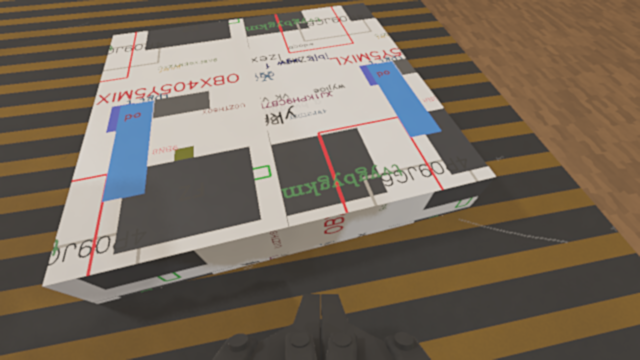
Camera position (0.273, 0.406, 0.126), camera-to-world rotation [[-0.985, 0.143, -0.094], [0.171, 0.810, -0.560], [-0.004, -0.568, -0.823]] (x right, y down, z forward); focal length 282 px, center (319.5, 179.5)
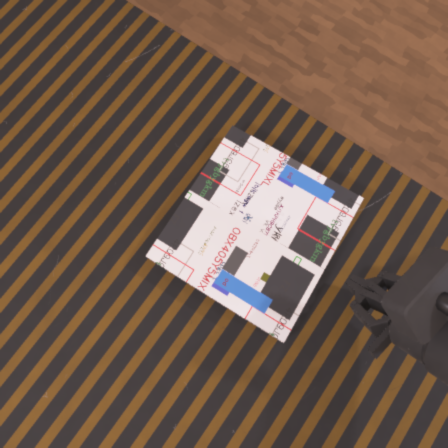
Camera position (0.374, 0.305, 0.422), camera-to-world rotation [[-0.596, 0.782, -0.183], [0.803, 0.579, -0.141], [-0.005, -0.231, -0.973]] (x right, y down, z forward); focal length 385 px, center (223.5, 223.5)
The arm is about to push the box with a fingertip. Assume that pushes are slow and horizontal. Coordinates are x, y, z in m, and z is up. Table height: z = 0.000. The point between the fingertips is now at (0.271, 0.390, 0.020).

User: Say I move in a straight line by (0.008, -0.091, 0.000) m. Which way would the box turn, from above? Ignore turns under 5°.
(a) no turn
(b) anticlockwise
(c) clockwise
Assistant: a

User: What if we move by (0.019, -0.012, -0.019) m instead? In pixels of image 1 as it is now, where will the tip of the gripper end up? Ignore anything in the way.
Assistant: (270, 301)

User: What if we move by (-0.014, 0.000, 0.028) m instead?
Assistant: (372, 290)
